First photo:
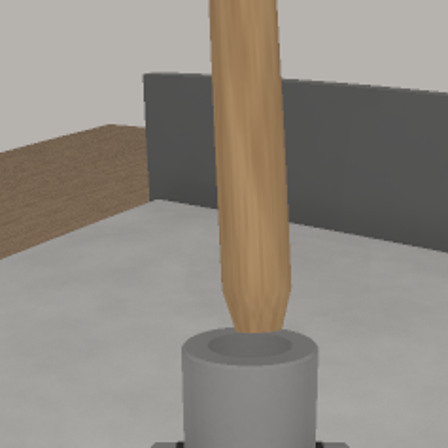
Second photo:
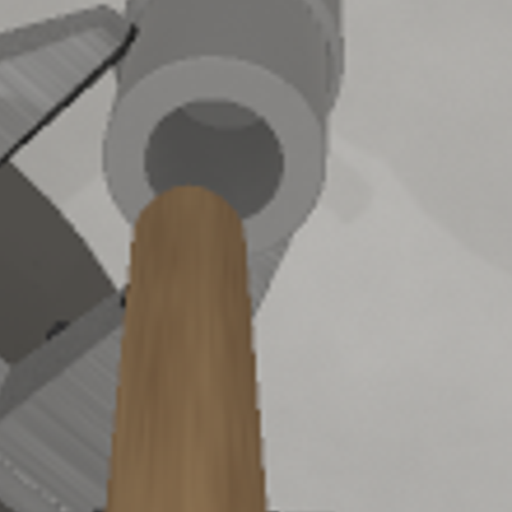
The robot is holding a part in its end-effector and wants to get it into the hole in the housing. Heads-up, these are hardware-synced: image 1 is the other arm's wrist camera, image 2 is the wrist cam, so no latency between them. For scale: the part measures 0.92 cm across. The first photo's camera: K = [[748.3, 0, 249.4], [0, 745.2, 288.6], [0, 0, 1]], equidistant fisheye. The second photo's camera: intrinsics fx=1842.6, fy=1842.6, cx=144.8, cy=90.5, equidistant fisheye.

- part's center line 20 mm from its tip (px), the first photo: (251,179)
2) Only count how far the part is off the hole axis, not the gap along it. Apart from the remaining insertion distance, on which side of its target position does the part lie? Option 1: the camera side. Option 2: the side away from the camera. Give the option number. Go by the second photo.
2
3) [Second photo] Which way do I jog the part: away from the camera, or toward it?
toward
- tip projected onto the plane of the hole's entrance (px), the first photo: (258,353)
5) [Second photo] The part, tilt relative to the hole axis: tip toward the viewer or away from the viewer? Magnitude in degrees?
away, 9°
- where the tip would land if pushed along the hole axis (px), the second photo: (191,202)
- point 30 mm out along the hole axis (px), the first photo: (249,127)
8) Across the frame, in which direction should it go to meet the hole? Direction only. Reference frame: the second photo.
right
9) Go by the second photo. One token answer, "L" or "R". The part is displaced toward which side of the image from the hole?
L
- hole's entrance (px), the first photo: (249,344)
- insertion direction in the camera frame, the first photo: [0.00, 0.97, 0.23]
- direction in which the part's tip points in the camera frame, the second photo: [0.02, -0.25, 0.97]
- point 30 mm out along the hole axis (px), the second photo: (187,343)
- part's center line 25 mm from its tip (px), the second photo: (187,330)
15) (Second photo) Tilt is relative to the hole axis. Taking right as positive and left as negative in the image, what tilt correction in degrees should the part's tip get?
3°
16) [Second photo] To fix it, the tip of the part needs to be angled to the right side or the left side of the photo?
It needs to be angled to the right side.
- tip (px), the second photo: (188,220)
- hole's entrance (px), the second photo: (213,163)
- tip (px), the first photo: (258,329)
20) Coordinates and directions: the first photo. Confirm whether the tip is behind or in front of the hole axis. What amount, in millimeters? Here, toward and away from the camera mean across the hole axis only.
in front, 4 mm
